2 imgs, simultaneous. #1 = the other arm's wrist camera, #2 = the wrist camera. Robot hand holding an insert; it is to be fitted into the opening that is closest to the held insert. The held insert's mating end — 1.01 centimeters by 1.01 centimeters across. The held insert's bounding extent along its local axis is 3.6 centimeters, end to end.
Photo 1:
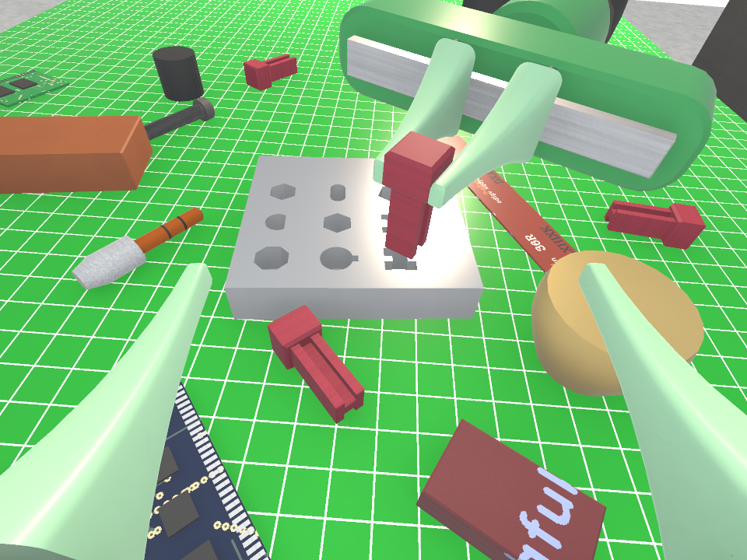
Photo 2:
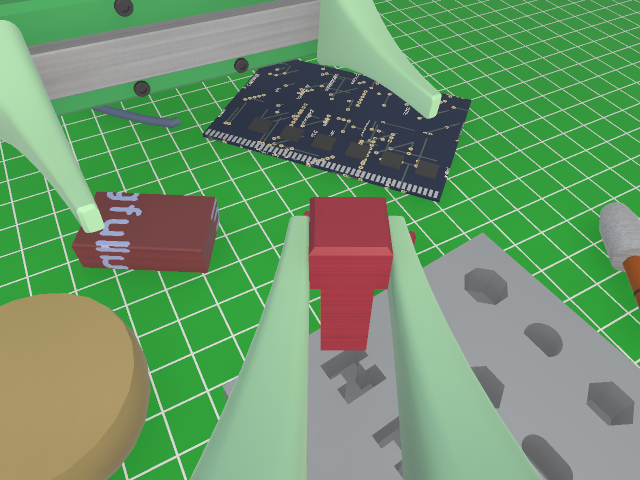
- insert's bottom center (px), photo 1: (405, 244)
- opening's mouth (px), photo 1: (400, 258)
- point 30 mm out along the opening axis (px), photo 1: (409, 189)
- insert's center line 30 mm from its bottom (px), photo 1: (417, 168)
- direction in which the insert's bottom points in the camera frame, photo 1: [-0.06, 0.64, 0.76]
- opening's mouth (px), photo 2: (353, 372)
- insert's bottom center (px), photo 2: (342, 331)
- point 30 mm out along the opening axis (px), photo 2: (364, 305)
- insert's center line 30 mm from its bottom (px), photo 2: (348, 245)
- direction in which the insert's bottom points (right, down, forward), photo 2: [0.00, 0.67, 0.74]
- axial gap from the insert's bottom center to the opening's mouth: 11.9 mm
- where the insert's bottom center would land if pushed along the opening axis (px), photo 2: (339, 355)
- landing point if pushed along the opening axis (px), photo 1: (401, 269)
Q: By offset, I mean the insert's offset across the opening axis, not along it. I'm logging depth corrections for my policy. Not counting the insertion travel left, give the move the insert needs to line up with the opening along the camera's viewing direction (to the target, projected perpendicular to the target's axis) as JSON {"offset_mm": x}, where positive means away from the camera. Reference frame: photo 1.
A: {"offset_mm": 5.3}
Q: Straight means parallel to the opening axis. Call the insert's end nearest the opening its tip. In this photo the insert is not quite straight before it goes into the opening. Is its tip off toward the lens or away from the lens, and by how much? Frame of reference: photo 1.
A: Away from the lens, 3°
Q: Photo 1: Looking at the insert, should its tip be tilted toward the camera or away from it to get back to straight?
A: toward
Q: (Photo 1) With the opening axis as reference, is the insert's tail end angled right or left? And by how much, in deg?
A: 0°
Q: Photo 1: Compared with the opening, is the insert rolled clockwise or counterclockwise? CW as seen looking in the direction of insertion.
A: clockwise
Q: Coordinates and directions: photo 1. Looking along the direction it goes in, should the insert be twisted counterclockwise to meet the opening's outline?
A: Yes.
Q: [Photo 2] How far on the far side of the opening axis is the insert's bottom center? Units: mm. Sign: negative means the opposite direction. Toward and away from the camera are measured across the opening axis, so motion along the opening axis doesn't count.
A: 3.8
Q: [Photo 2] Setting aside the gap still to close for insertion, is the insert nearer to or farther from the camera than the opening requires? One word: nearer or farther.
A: farther
